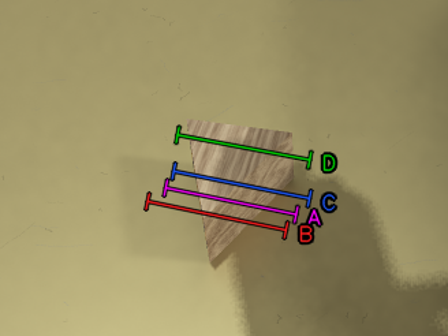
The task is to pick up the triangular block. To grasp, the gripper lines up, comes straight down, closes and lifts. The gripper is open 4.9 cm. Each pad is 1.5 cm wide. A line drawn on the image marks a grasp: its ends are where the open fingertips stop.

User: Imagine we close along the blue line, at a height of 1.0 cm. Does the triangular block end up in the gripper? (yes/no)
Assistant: yes
